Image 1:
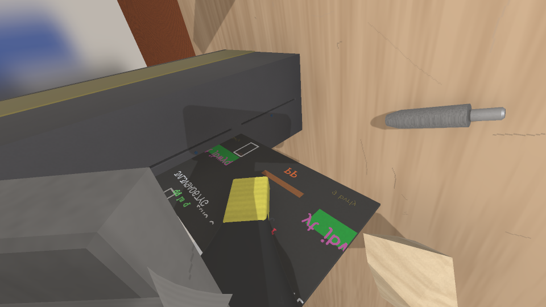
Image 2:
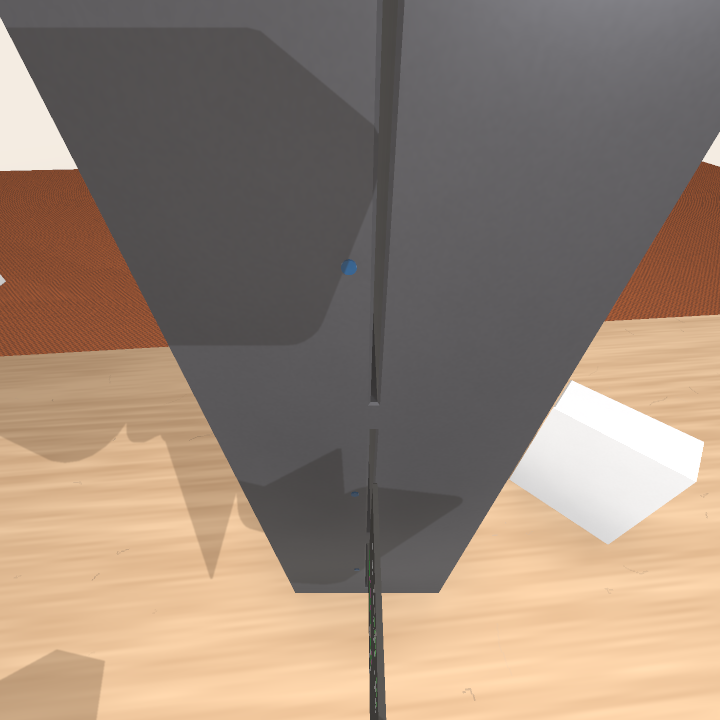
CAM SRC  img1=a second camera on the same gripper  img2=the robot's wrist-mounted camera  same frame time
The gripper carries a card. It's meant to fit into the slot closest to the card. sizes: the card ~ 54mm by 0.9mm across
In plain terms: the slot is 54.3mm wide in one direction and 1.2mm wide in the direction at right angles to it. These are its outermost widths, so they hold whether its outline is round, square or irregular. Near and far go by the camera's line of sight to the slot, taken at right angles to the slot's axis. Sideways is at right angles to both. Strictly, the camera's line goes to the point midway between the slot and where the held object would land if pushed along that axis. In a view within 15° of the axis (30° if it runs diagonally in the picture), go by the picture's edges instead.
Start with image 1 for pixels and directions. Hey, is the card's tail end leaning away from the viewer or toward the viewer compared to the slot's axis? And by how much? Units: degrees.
0 deg
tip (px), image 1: [202, 153]
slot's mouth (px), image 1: [193, 147]
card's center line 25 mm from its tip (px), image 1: [225, 172]
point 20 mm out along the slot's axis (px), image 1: [209, 159]
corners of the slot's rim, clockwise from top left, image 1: [147, 168], [230, 129], [230, 130], [148, 169]
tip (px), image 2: [371, 539]
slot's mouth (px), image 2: [370, 493]
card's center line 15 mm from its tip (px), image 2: [373, 619]
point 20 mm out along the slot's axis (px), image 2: [372, 585]
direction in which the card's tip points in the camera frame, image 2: [0.00, -0.69, 0.73]
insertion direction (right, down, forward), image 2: [0.00, -0.69, 0.73]
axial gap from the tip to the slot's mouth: 10.9 mm
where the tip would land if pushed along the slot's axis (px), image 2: [370, 493]
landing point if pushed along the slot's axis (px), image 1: [193, 147]
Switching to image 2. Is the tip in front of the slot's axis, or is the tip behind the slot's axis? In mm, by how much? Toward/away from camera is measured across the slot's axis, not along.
0.0 mm
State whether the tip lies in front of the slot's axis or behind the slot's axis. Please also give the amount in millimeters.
0.0 mm
